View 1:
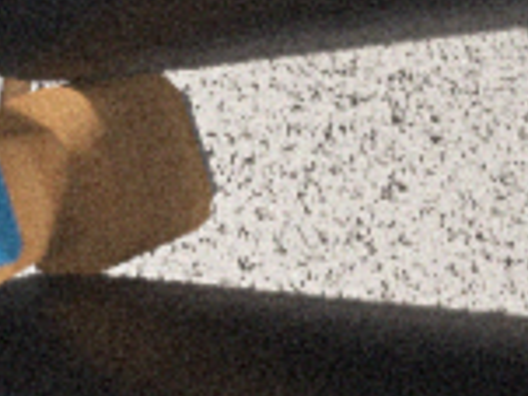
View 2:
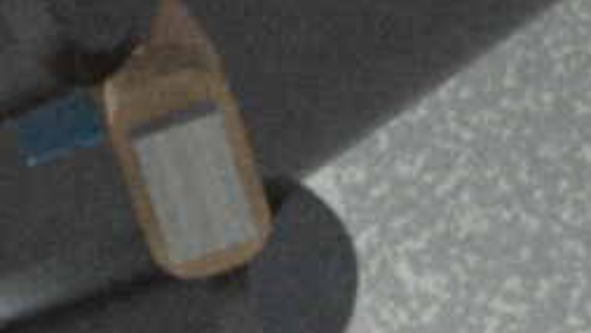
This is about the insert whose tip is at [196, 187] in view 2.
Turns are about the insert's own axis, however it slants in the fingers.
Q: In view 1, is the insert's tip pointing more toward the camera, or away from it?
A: away
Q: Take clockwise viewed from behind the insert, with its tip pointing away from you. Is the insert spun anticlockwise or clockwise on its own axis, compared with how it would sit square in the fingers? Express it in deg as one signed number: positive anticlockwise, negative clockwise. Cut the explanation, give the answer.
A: 15
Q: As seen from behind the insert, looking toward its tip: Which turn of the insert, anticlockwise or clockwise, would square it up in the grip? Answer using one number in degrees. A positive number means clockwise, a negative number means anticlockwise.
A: 15
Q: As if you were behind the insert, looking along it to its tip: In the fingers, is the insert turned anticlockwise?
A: yes
